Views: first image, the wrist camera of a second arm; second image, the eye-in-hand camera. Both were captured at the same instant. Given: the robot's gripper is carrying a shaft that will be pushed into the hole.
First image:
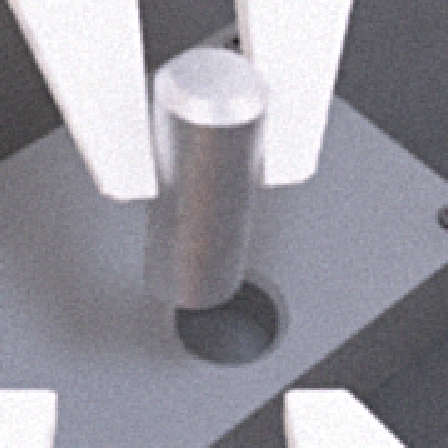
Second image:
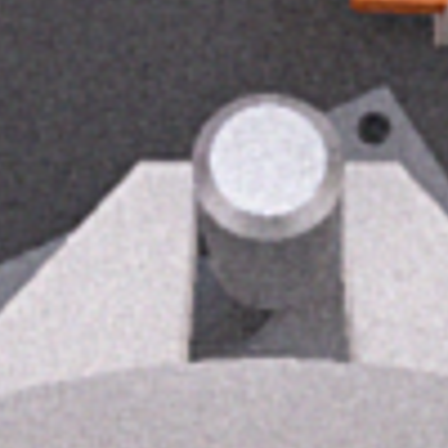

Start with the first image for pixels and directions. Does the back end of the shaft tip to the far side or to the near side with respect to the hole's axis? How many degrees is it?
7.8 degrees to the far side

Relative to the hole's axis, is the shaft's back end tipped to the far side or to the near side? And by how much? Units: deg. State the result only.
7.8 degrees to the far side

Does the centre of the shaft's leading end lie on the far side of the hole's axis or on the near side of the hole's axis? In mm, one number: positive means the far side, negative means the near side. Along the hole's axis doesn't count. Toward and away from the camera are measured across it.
-1.7

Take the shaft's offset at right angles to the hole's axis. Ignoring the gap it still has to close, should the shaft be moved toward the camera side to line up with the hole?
No

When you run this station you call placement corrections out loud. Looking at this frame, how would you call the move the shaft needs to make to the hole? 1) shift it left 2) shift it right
2

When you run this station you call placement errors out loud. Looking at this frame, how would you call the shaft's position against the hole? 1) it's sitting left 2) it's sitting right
1

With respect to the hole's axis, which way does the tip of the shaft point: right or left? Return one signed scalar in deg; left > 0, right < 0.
2.4
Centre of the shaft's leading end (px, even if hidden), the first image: [191, 280]
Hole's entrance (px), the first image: [227, 314]
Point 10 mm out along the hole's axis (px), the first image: [230, 277]
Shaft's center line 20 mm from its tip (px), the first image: [202, 182]
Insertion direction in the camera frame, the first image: [-0.01, 0.55, 0.83]
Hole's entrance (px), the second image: [218, 282]
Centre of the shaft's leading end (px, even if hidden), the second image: [269, 255]
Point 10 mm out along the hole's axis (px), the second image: [221, 256]
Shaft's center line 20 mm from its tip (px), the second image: [269, 211]
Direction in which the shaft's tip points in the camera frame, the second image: [0.01, 0.38, 0.93]
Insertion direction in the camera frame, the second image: [-0.07, 0.48, 0.87]
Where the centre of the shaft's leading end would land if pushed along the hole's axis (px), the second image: [264, 283]
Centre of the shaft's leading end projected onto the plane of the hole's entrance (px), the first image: [189, 320]
